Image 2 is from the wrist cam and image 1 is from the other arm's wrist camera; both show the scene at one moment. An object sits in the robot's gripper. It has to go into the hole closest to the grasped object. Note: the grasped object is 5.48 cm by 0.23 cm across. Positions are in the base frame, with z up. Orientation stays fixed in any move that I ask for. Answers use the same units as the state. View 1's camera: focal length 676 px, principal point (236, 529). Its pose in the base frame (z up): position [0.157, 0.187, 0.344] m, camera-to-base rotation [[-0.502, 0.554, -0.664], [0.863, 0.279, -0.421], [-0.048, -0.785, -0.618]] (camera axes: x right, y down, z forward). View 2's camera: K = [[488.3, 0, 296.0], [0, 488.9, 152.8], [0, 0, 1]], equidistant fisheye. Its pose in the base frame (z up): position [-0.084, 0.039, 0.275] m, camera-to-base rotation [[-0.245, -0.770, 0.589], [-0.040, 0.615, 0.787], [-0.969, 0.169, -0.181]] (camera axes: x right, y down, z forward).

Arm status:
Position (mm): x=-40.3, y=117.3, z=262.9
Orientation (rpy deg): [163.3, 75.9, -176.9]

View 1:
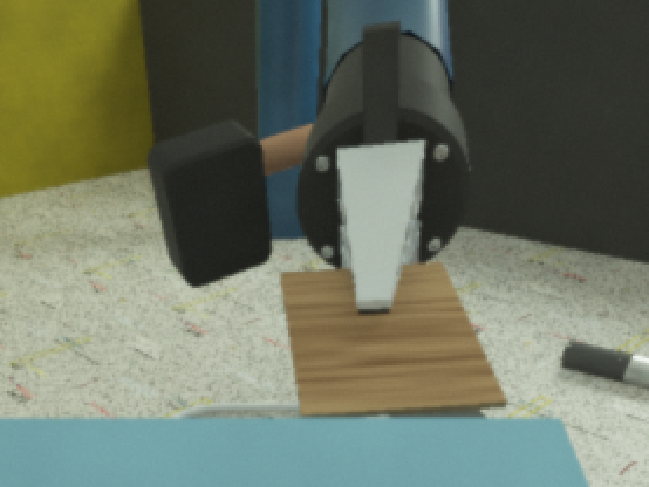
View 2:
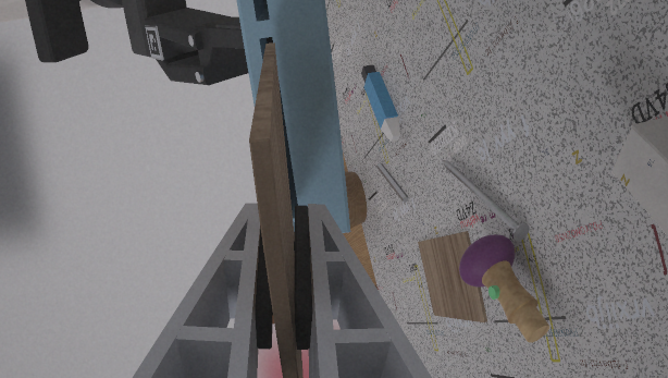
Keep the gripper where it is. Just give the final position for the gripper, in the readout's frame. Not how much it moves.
x=-40.3, y=117.3, z=262.9

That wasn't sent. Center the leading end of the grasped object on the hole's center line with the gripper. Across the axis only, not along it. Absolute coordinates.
x=-40.4, y=117.7, z=263.3
